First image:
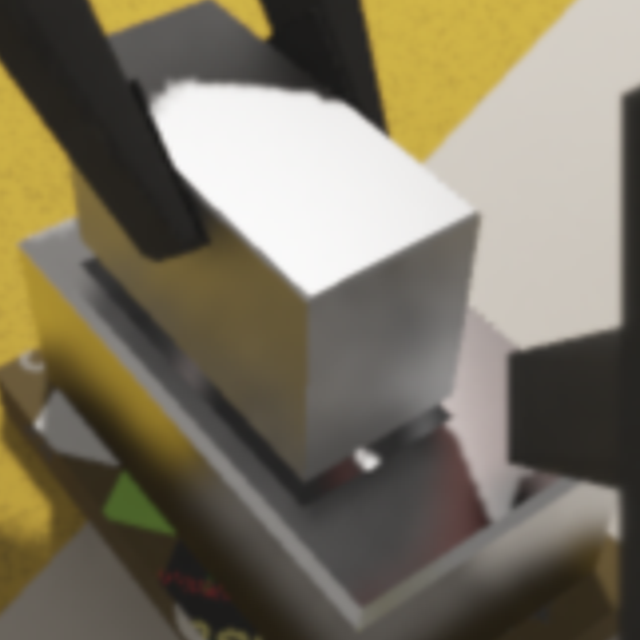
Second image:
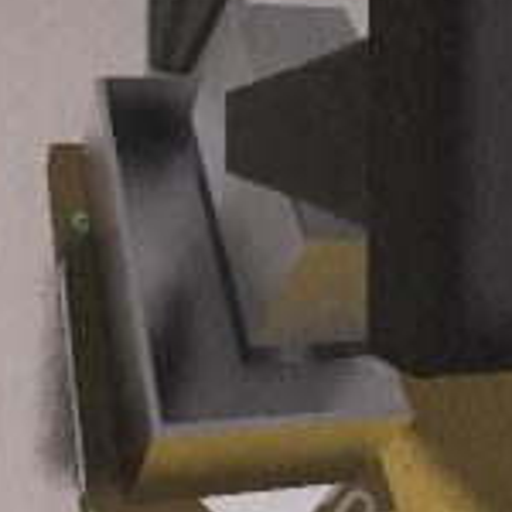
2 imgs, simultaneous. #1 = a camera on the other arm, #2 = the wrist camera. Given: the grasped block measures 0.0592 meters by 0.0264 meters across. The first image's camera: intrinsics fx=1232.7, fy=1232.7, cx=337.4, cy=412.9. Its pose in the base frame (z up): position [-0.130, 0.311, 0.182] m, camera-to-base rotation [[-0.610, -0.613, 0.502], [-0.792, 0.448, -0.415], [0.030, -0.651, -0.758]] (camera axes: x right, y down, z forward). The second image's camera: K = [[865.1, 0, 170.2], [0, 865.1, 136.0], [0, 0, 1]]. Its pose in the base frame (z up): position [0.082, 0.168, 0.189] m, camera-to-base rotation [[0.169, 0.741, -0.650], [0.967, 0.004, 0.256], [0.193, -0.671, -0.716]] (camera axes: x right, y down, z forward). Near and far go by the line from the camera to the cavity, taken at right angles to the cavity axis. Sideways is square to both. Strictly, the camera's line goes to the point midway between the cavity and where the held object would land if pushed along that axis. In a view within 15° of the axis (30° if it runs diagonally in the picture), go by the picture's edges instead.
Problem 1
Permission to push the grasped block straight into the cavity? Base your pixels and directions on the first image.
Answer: Yes. It's lined up and straight, so guide it straight in.
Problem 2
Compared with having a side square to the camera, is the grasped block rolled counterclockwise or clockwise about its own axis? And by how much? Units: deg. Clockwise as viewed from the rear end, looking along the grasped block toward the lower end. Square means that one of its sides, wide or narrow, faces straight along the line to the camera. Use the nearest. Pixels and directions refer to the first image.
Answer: 34 deg counterclockwise
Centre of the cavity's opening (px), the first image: [257, 336]
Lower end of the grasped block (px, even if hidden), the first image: [257, 317]
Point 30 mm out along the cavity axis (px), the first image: [253, 181]
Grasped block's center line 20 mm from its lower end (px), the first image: [255, 214]
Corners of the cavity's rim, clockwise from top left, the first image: [79, 263], [221, 199], [454, 417], [302, 507]
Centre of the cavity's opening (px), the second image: [271, 233]
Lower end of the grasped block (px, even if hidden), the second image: [276, 220]
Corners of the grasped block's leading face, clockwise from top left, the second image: [194, 121], [295, 122], [374, 338], [252, 346]
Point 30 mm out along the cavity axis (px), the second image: [314, 140]
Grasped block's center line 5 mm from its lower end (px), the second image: [283, 205]
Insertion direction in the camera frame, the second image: [-0.19, 0.67, 0.72]
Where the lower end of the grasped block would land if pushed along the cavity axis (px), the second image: [270, 232]
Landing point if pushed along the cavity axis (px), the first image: [258, 337]
